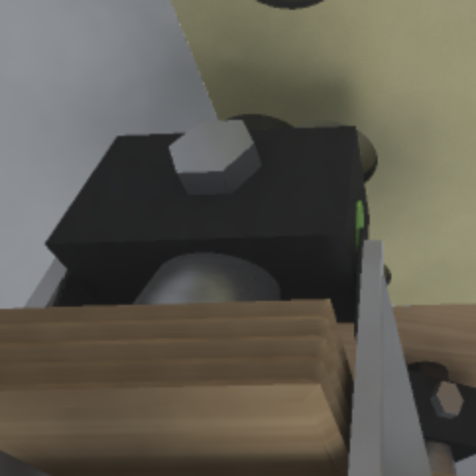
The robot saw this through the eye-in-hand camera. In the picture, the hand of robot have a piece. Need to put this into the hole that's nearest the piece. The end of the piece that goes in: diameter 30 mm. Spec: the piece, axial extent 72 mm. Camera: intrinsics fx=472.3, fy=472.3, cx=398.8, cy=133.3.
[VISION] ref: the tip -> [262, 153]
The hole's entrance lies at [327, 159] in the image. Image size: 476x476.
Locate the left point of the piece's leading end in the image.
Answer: [209, 142]
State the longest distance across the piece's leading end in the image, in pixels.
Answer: 105 px
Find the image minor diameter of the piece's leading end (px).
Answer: 71 px
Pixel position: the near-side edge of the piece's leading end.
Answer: [268, 115]
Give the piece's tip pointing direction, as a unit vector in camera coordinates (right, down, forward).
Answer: [0.00, -0.66, 0.75]
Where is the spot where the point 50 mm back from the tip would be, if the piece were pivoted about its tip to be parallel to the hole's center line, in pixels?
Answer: [207, 326]
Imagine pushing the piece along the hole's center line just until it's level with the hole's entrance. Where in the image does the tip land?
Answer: [270, 125]
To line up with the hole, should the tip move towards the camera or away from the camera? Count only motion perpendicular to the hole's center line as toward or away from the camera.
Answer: away
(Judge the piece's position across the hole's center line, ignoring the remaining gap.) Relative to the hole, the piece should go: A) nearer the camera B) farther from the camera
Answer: B
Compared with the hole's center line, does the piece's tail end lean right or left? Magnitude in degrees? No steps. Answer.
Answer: 0 degrees
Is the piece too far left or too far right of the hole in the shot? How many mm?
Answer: Left, 18.8 mm
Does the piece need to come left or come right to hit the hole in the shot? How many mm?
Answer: Right, 18.8 mm
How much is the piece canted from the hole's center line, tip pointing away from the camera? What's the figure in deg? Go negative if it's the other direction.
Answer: 0
